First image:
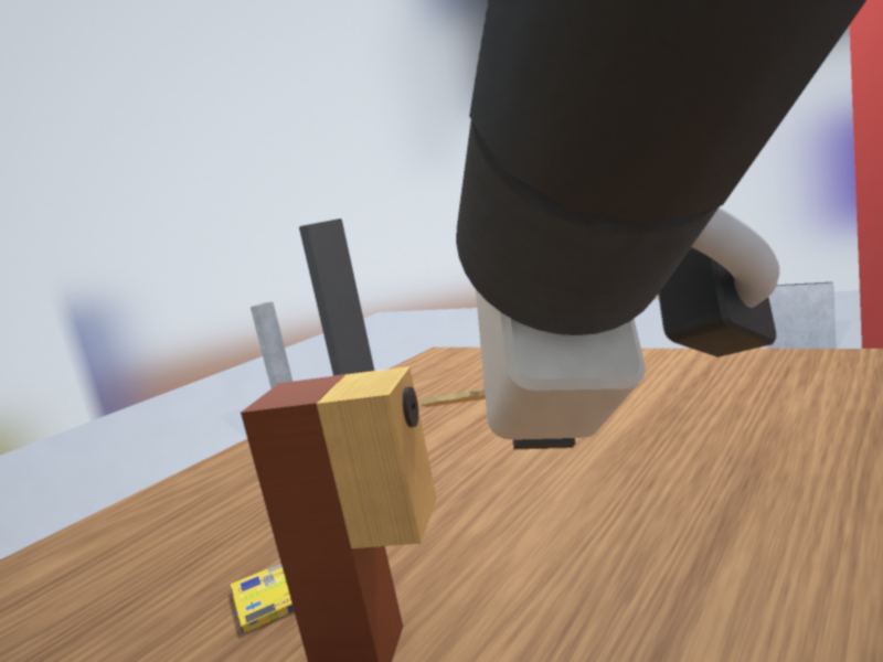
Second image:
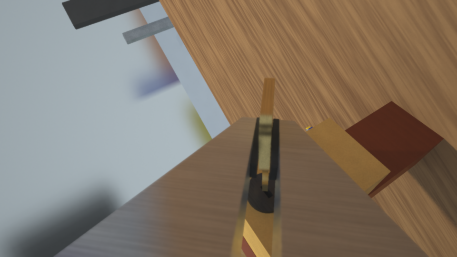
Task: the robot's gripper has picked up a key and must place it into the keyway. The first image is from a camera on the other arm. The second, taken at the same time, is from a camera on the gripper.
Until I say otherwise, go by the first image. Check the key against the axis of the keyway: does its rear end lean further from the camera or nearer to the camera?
Further
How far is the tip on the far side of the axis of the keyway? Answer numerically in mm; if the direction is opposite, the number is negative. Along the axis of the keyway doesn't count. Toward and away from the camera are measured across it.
0
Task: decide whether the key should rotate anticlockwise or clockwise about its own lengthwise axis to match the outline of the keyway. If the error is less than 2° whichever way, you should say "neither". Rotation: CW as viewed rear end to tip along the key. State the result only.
Anticlockwise
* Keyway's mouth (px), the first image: (413, 406)
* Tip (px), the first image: (420, 403)
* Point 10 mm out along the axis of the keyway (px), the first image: (432, 404)
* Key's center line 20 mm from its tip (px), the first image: (460, 397)
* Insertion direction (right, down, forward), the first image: [-0.97, 0.14, 0.20]
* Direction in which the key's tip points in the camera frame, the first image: [-0.98, 0.15, 0.10]
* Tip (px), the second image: (265, 189)
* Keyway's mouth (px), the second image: (266, 191)
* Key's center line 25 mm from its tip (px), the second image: (266, 158)
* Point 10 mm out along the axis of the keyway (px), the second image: (268, 182)
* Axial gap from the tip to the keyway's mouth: 4 mm
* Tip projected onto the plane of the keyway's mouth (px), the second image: (264, 192)
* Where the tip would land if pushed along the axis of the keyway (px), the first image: (412, 404)
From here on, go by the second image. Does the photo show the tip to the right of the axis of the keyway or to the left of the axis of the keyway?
Left
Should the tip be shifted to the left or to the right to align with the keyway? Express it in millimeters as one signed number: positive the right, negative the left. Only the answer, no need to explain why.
1
